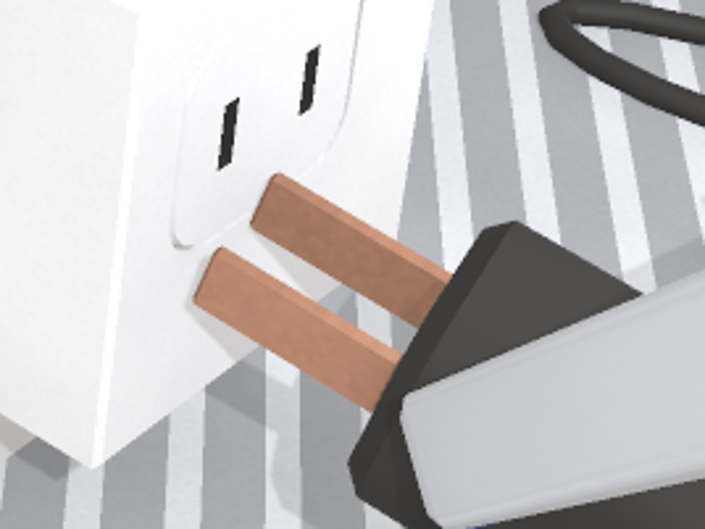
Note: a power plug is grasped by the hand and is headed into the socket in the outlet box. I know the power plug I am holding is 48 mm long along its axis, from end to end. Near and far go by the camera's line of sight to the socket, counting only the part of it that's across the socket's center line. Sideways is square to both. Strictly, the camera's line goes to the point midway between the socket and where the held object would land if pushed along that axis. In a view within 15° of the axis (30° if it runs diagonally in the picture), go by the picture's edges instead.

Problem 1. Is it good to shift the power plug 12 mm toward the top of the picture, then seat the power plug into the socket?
Not yet. Tilt the power plug's back end 4° toward the top of the picture and 19° toward the viewer, pivoting on its tip. Then make that move, and push it straight in.
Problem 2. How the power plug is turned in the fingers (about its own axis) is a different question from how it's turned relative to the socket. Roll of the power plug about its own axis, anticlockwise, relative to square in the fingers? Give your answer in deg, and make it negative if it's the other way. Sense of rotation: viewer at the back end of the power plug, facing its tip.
22
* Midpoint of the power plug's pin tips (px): (233, 234)
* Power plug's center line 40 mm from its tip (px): (648, 485)
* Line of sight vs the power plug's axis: 84°
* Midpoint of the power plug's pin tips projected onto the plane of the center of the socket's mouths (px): (212, 223)
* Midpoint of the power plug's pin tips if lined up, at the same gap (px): (290, 117)
